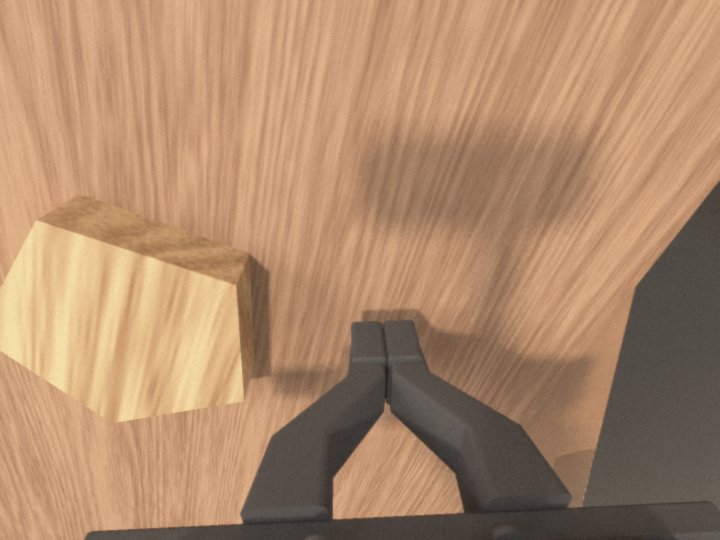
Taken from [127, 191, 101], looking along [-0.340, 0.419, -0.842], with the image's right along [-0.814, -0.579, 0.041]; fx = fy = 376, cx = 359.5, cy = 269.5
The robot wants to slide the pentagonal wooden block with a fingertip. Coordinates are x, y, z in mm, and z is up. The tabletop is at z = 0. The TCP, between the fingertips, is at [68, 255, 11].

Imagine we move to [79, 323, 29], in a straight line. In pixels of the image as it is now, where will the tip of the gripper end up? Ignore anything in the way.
[244, 486]

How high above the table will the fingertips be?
29 mm

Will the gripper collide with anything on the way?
No.

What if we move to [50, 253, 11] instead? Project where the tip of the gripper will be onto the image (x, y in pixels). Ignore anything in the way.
[427, 362]

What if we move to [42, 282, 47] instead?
[407, 521]
